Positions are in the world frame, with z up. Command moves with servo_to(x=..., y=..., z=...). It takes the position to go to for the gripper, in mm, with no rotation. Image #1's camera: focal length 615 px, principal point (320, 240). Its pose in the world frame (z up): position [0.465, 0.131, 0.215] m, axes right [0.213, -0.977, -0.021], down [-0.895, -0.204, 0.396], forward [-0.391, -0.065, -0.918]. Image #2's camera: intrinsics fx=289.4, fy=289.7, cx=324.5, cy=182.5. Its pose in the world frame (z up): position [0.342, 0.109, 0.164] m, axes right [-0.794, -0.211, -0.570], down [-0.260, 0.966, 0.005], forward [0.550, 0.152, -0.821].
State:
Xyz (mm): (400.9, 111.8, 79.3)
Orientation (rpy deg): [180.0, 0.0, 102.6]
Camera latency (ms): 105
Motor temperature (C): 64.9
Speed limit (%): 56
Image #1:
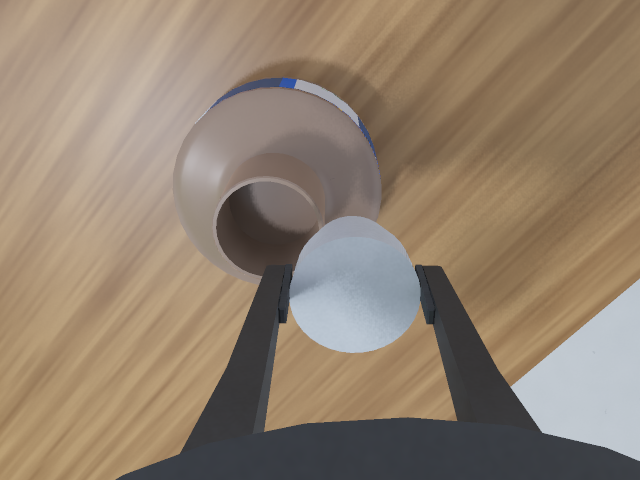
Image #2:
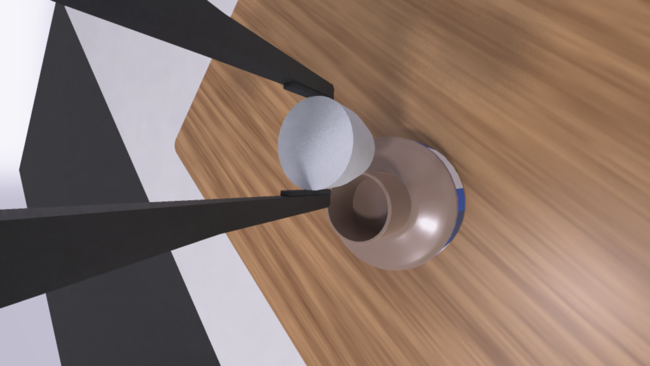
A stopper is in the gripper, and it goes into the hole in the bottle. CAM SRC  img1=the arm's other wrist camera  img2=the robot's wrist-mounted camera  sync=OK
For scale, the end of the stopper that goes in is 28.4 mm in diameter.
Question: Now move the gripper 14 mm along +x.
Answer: servo_to(x=414.9, y=111.8, z=79.3)
